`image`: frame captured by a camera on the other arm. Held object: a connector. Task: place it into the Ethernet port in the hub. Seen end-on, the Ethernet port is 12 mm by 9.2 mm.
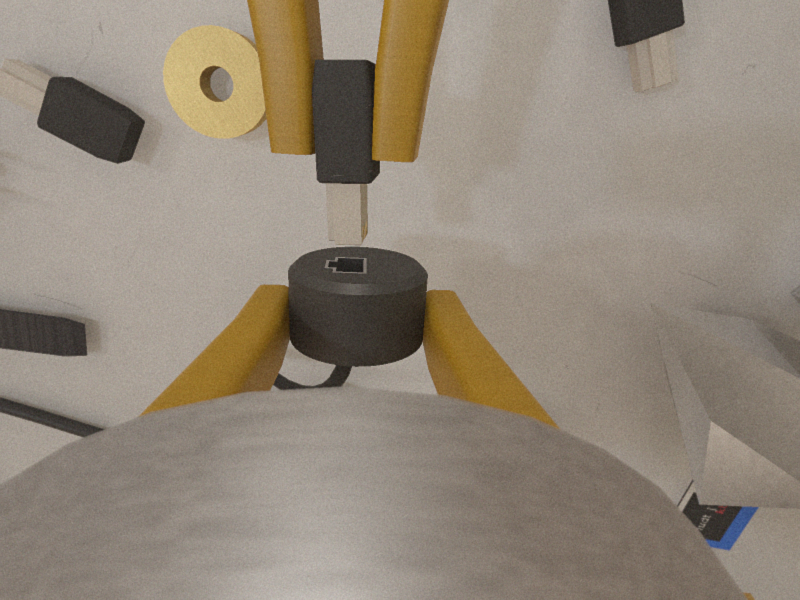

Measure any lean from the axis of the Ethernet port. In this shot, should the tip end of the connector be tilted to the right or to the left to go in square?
It should be tilted to the left.
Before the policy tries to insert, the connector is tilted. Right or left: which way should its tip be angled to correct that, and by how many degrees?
Left, 3 degrees
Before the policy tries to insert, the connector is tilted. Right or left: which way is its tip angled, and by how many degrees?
Right, 3 degrees
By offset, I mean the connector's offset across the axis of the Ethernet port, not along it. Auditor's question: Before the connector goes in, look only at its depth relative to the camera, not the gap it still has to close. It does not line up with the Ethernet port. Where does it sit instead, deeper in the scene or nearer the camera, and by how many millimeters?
Nearer the camera, 2 mm
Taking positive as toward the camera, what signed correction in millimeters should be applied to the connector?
-2 mm
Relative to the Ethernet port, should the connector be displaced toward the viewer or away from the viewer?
Away from the viewer
